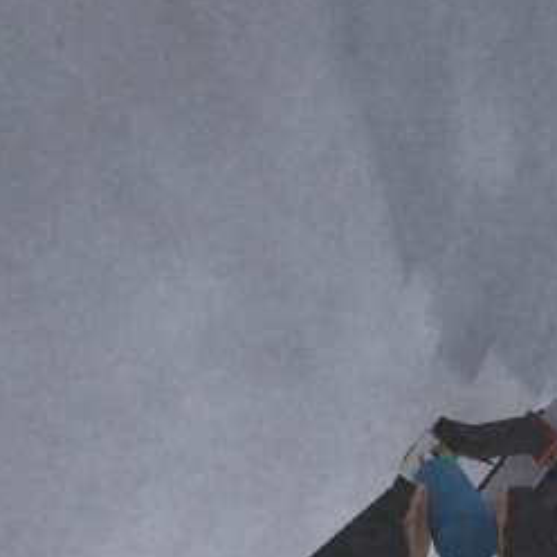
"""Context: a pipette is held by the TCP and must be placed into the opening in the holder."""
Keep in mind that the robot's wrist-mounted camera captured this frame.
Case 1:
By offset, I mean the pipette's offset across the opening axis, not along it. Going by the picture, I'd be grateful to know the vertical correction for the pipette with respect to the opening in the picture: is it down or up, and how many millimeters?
Down, 6.2 mm

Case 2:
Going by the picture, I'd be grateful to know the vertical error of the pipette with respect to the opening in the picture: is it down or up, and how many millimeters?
Up, 6.2 mm

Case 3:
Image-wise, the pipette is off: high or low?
High

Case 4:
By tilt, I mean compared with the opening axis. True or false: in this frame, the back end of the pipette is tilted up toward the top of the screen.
False

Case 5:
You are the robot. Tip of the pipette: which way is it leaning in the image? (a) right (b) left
b

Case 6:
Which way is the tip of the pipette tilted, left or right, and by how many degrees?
Left, 13 degrees

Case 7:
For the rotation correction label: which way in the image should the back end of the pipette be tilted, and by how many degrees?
Left, 13°
